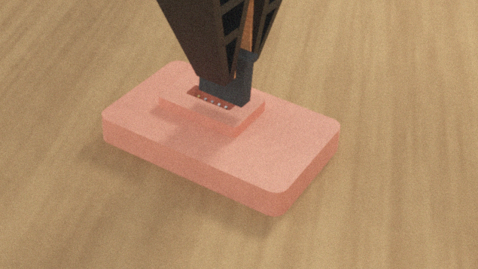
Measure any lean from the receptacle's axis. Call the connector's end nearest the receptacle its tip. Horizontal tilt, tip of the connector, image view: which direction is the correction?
Right

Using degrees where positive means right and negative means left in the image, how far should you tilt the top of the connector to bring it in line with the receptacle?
-2°

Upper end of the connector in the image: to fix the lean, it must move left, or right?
left

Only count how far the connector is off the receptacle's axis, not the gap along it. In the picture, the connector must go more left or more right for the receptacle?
More left

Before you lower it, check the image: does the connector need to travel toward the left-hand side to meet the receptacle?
Yes

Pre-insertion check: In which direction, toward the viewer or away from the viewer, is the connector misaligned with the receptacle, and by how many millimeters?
Toward the viewer, 4.9 mm
